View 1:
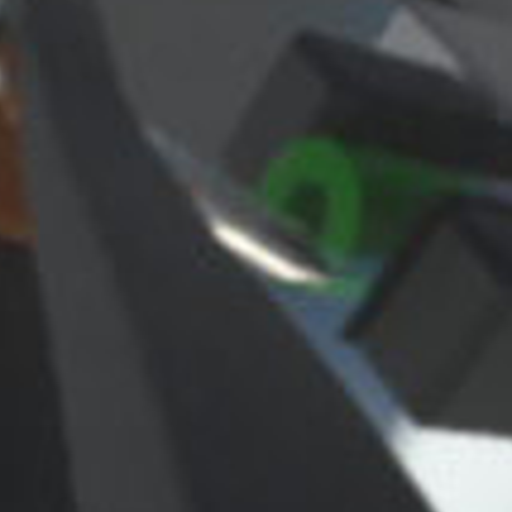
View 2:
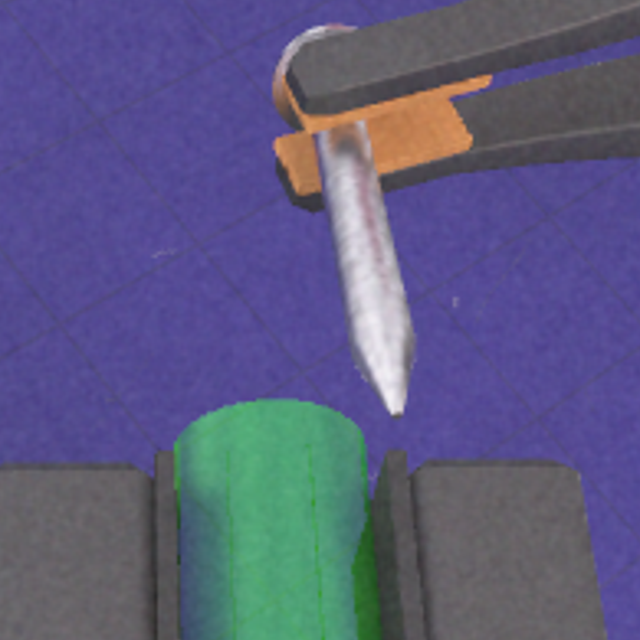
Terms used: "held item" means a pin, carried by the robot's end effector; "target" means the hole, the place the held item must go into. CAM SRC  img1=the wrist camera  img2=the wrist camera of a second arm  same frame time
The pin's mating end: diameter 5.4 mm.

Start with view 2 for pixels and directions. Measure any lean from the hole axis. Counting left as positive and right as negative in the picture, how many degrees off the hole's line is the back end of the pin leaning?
2.8°

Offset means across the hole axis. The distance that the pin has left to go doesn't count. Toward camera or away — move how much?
1.5 mm toward the camera.

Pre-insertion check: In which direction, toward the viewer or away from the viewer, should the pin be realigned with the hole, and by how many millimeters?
Toward the viewer, 1.5 mm

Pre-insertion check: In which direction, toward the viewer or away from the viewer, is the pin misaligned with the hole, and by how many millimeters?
Away from the viewer, 1.5 mm

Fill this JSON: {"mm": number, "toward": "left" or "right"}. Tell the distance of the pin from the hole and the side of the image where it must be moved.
{"mm": 10.0, "toward": "left"}

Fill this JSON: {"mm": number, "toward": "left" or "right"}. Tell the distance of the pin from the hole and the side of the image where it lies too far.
{"mm": 10.0, "toward": "right"}

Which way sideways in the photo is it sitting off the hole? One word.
right

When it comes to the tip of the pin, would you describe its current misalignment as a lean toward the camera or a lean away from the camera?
Toward

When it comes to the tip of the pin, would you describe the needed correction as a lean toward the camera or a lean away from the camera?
Away
